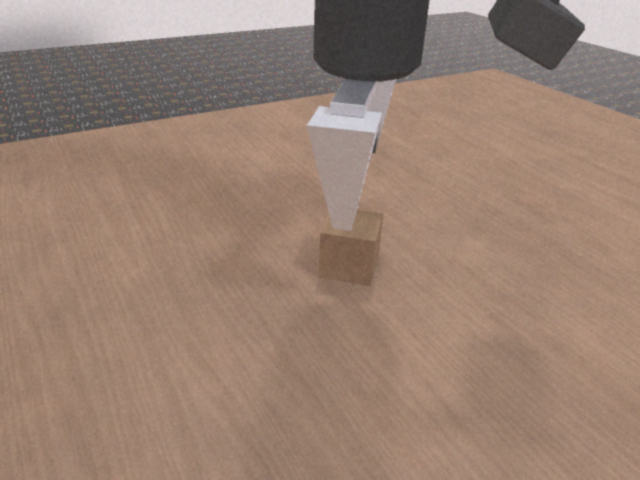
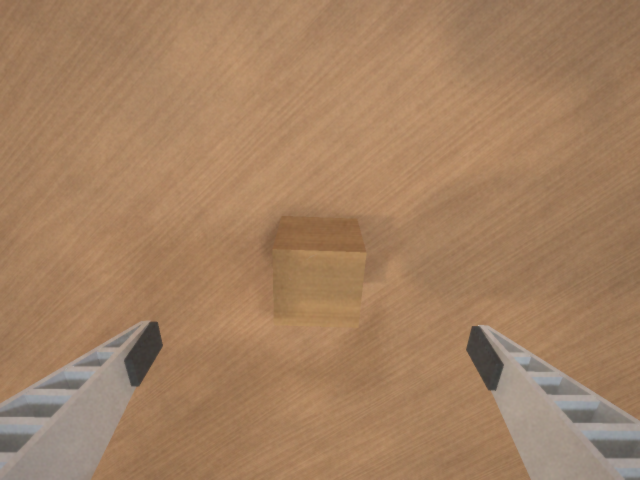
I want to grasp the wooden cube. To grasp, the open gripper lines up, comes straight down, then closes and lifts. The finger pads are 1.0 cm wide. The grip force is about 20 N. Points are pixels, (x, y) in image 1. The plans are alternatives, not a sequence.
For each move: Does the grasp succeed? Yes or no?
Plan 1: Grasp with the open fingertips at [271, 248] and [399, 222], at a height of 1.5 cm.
No
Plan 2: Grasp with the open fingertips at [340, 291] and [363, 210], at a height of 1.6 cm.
Yes
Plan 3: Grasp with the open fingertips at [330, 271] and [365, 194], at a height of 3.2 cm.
Yes
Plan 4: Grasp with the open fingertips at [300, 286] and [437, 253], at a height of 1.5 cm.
No
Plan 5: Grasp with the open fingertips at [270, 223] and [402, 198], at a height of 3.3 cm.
No
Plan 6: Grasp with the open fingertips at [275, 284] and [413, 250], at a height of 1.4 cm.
No
